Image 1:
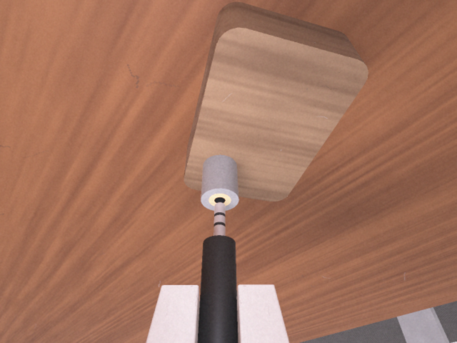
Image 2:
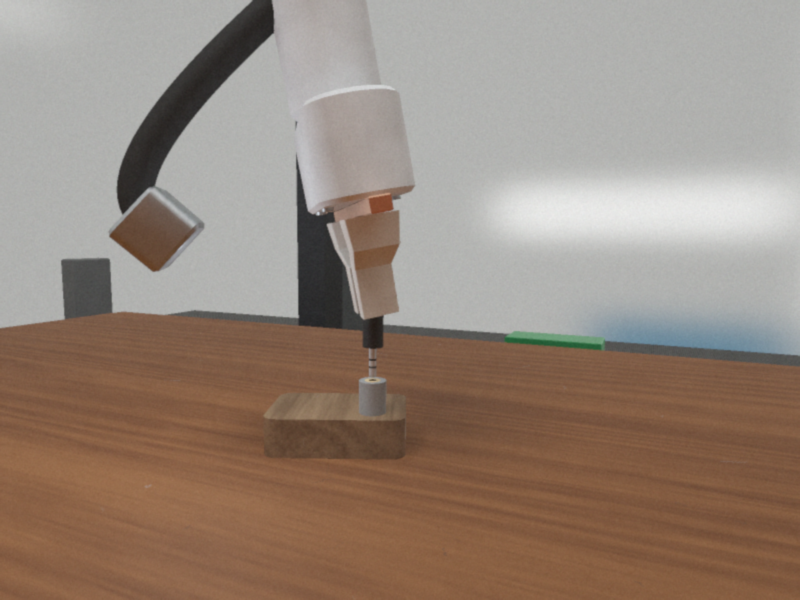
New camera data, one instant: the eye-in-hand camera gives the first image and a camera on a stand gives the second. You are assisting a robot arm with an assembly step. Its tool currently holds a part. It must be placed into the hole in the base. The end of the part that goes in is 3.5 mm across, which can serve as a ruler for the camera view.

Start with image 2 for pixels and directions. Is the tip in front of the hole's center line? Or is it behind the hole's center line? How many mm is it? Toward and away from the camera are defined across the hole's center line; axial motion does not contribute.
0.0 mm
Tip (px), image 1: (219, 204)
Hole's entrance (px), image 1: (219, 200)
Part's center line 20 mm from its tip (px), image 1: (219, 262)
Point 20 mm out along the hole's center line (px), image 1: (219, 257)
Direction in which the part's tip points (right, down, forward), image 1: [-0.01, -0.74, 0.67]
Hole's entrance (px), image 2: (372, 380)
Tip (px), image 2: (372, 376)
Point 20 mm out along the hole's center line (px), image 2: (372, 337)
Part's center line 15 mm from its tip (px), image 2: (372, 344)
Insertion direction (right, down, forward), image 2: [-0.01, 0.99, 0.11]
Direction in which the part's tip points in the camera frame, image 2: [-0.01, 0.99, 0.12]
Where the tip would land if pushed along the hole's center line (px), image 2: (372, 380)
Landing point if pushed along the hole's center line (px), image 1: (219, 200)
